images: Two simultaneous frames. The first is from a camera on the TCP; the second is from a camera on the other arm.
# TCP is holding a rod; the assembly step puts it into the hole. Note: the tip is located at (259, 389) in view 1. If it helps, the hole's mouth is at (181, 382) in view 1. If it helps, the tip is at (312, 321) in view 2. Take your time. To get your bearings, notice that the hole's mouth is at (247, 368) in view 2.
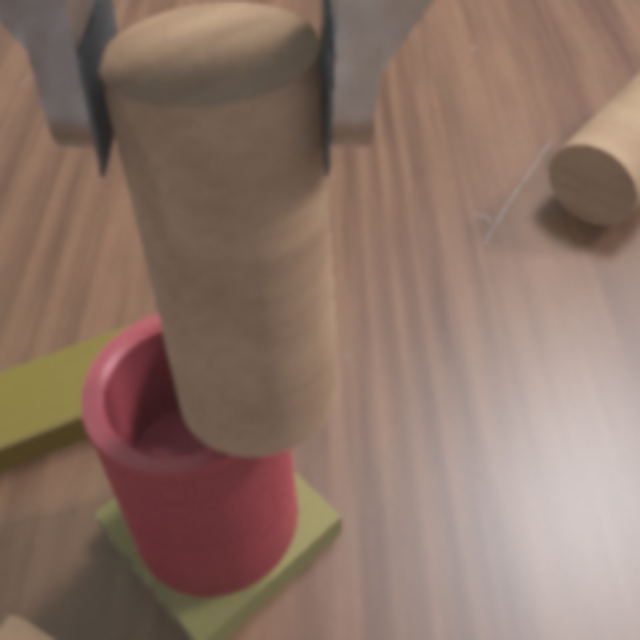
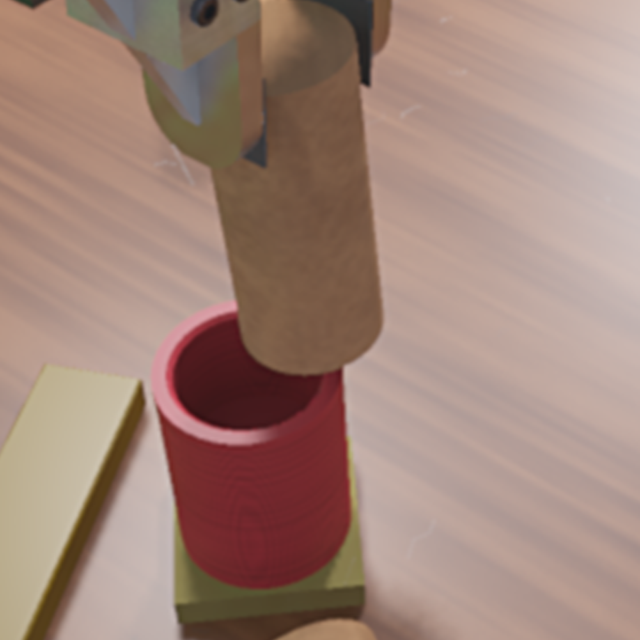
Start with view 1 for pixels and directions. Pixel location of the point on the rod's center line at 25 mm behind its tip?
(243, 281)
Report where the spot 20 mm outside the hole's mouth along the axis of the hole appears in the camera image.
(161, 307)
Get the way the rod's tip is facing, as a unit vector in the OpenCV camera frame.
[0.07, 0.78, 0.63]
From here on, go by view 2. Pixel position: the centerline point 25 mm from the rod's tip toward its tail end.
(298, 223)
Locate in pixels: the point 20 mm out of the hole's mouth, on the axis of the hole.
(238, 294)
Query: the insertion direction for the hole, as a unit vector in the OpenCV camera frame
[-0.03, 0.71, 0.71]
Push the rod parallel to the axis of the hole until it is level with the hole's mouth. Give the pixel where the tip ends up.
(313, 331)
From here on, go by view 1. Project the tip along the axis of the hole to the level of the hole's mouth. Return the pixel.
(261, 399)
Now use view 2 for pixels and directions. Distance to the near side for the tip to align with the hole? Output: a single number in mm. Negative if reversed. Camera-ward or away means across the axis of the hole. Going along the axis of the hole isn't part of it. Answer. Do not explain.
7.3
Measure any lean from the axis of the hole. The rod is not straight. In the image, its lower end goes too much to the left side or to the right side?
right
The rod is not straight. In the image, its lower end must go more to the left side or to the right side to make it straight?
left
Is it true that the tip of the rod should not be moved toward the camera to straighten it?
Yes
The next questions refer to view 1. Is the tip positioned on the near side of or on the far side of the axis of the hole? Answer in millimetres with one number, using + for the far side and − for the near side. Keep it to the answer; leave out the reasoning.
-7.4
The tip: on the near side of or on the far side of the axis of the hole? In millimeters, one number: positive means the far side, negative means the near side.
-7.4
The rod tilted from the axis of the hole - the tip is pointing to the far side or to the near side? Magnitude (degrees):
4° to the near side
